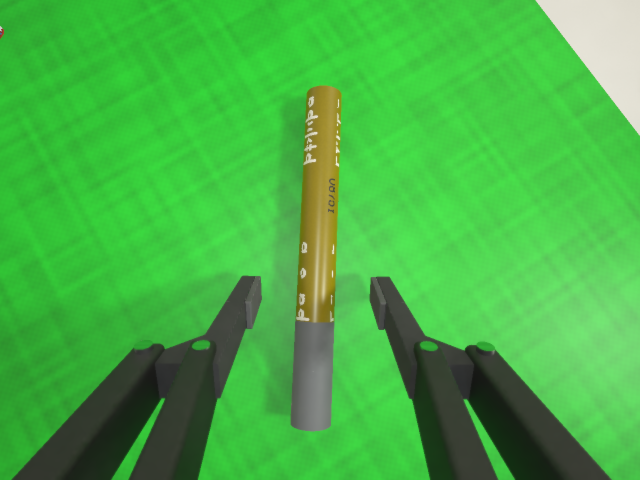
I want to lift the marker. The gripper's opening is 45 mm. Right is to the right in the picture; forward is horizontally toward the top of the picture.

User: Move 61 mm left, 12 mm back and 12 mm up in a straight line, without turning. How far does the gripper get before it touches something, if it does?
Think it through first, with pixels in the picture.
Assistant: Path of the gripper's tip: [315, 288] to [153, 320]
Height above the table: 9 mm to 21 mm
After 16 mm, a finger hits the marker at [333, 308].
Answer: About 16 mm
